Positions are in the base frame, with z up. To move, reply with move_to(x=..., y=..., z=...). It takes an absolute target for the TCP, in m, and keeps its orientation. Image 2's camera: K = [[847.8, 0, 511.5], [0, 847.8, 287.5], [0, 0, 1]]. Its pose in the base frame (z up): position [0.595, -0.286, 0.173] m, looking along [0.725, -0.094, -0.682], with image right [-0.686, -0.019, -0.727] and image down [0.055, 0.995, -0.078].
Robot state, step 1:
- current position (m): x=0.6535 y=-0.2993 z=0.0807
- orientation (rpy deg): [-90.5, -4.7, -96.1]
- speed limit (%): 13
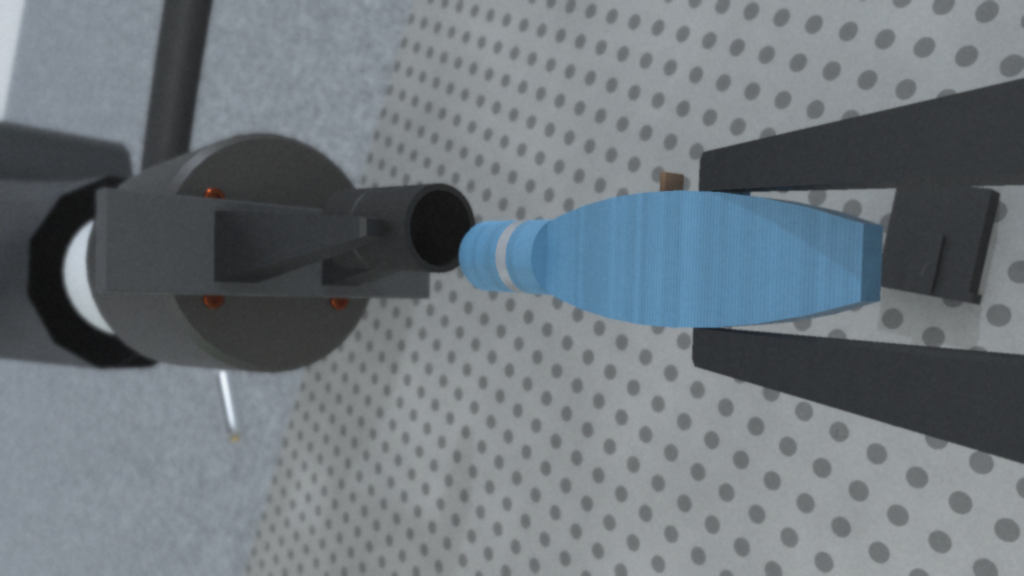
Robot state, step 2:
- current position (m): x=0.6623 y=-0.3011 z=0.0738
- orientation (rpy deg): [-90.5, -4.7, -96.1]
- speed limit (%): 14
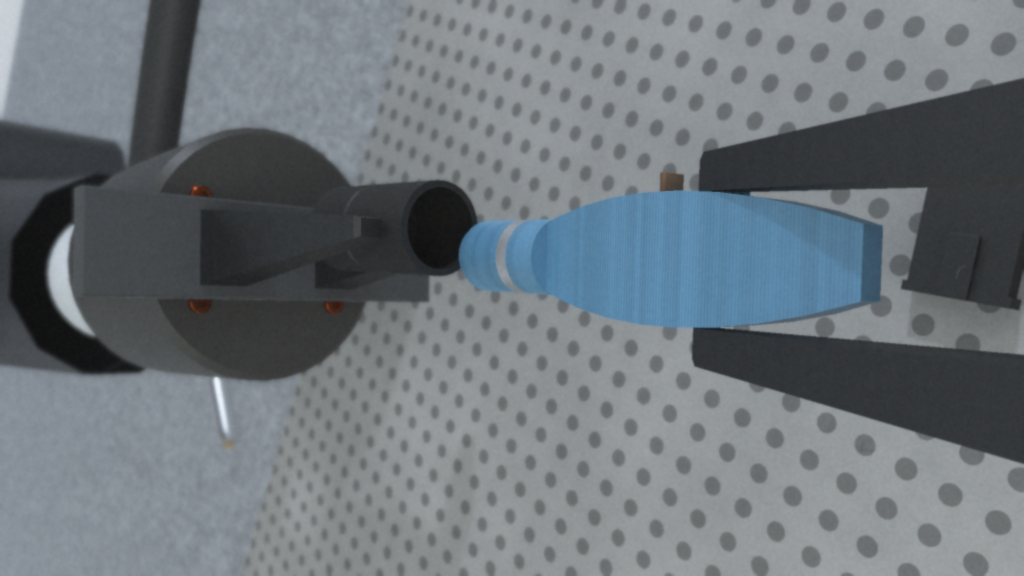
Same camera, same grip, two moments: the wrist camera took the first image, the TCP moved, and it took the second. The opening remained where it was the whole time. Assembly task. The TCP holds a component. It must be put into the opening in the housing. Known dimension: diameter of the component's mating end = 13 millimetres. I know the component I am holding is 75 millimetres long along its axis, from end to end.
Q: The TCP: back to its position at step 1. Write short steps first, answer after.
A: Now at x=0.6623 y=-0.3011 z=0.0738
Move by x=-0.0088 y=0.0018 z=0.0069
x: 0.6623 - 0.0088 = 0.6535
y: -0.3011 + 0.0018 = -0.2993
z: 0.0738 + 0.0069 = 0.0807
So: move_to(x=0.6535, y=-0.2993, z=0.0807)
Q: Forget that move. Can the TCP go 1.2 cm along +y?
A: move_to(x=0.6623, y=-0.2891, z=0.0738)
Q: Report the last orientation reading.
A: [-90.5, -4.7, -96.1]
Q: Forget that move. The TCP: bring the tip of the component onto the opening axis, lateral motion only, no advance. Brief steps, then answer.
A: Now at x=0.6623 y=-0.3011 z=0.0738
Move by x=-0.0003 y=-0.0039 z=0.0103
x: 0.6623 - 0.0003 = 0.6620
y: -0.3011 - 0.0039 = -0.3050
z: 0.0738 + 0.0103 = 0.0841
So: move_to(x=0.6620, y=-0.3050, z=0.0841)
